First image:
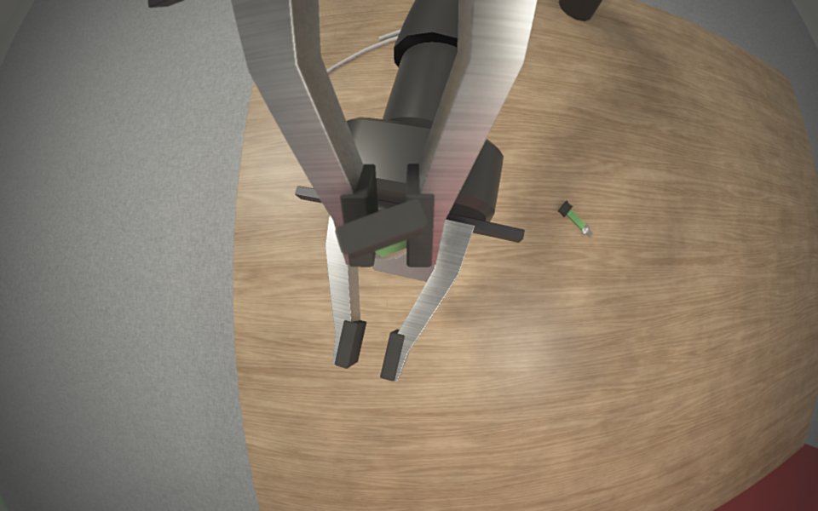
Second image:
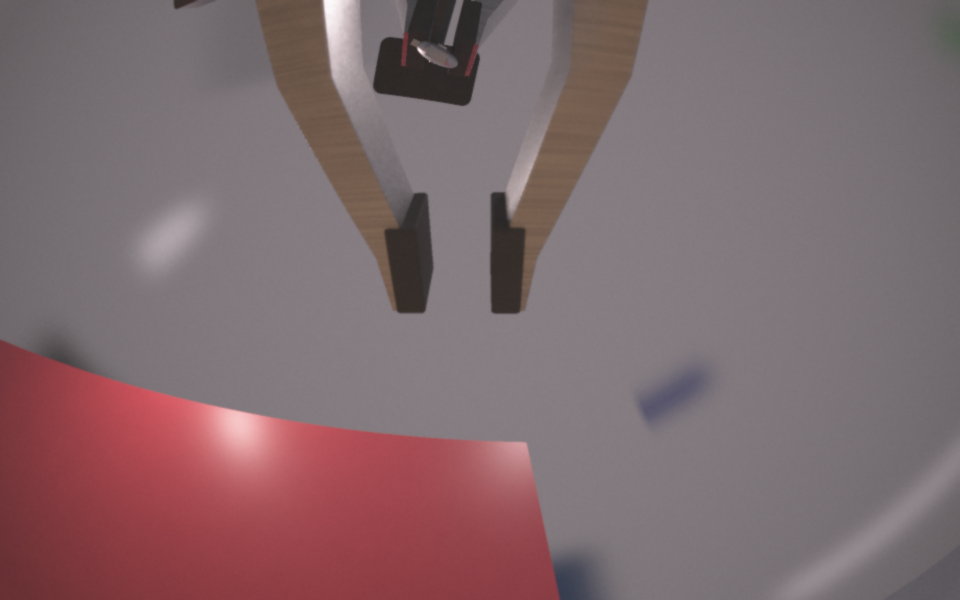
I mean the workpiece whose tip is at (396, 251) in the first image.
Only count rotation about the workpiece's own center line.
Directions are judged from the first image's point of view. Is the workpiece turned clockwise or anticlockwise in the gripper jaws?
anticlockwise
